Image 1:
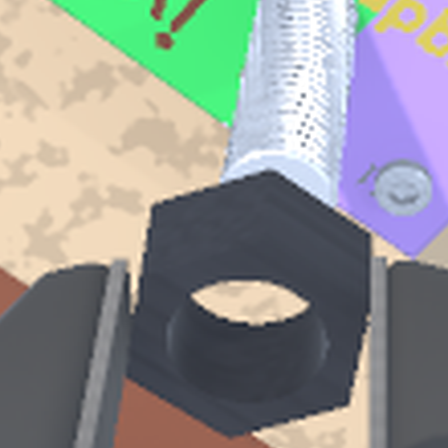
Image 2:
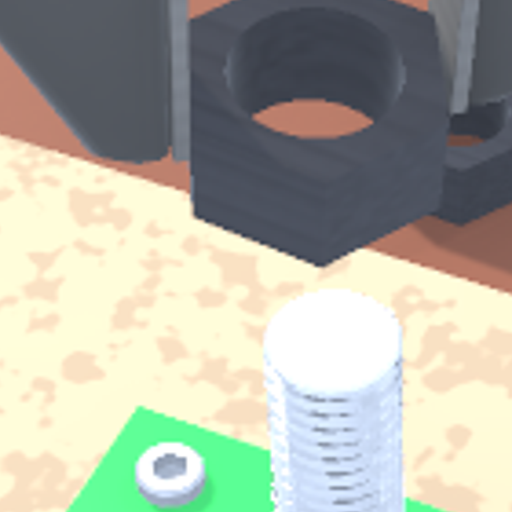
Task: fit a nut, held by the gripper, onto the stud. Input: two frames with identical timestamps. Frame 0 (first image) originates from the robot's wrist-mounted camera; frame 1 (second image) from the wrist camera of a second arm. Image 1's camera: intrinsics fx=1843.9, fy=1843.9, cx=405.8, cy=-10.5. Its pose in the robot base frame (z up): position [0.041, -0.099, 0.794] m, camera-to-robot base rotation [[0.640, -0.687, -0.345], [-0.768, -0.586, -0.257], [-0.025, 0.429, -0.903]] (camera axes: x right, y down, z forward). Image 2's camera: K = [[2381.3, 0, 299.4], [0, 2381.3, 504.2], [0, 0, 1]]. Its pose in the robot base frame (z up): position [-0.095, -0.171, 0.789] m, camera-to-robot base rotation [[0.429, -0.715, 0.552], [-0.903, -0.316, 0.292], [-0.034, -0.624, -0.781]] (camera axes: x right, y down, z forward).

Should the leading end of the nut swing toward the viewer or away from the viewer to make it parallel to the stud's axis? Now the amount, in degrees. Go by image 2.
toward, 5°
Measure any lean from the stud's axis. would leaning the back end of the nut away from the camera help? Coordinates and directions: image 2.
yes
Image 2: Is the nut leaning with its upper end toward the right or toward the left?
Its upper end is leaning toward the right.
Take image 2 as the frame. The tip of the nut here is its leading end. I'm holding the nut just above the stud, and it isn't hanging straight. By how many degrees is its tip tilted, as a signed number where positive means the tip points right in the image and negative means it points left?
-3°
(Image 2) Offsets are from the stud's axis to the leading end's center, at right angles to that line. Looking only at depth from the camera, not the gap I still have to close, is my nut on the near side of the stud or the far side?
It's on the far side.
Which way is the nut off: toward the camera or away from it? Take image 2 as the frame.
Away from the camera, 2 mm.
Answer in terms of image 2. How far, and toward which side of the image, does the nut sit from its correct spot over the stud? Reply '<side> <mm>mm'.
left 1mm
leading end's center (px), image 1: (254, 264)
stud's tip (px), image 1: (276, 202)
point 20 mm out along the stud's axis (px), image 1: (243, 396)
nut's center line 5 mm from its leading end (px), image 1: (248, 321)
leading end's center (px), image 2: (311, 163)
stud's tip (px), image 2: (332, 337)
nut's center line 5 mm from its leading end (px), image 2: (313, 96)
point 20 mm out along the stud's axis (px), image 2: (323, 60)
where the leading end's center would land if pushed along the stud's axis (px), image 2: (316, 306)
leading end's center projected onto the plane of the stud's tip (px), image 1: (271, 168)
